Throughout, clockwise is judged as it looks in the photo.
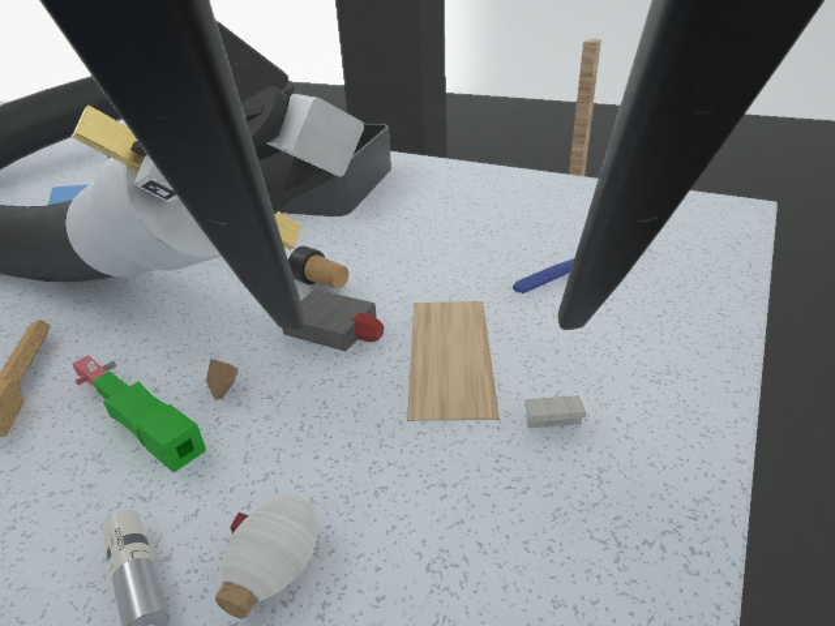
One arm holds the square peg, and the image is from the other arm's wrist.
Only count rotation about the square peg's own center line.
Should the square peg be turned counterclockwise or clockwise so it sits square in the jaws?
Clockwise

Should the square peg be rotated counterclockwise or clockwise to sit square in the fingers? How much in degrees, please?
Clockwise, 8 degrees
